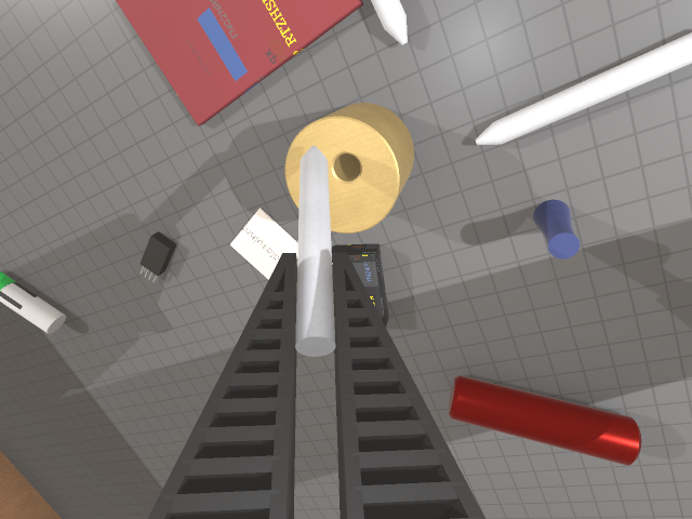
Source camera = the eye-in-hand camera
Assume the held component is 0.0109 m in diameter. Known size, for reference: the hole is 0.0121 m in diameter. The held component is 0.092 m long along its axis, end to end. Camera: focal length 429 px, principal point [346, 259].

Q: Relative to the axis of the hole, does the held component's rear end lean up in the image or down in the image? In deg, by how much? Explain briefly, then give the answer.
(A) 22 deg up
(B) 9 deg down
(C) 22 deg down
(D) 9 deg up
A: Tip at [313, 148]
50 mm back along its center line: [314, 236]
If it were straight, that would be at [259, 182]
The difference has a component of 55.8 px down in the image
At about 2.93 px/mm, that's 55.8 / 2.93 = 19.0 mm
Its rear end leans asin(19.0 / 50) = 22° that way, so its tip points up in the image
So: C
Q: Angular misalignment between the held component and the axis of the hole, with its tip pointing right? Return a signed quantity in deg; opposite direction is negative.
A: -18
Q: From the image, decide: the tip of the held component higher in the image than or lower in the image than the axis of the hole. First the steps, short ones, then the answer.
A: Tip at [313, 148], hole at [346, 168]
Gap along the axis ≈ 7.2 mm
Pushed straight in, it lands at [319, 144]
Its miss has a component of 21.7 px up in the image
Scale that way ≈ 2.35 px/mm
Offset = 21.7 / 2.35 = 9.2 mm
So: Higher
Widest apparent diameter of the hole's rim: 29 px
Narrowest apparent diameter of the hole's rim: 26 px
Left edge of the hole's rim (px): [333, 167]
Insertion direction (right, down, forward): [0.27, -0.44, 0.86]
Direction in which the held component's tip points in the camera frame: [-0.05, -0.76, 0.65]
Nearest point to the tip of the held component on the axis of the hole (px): [341, 172]
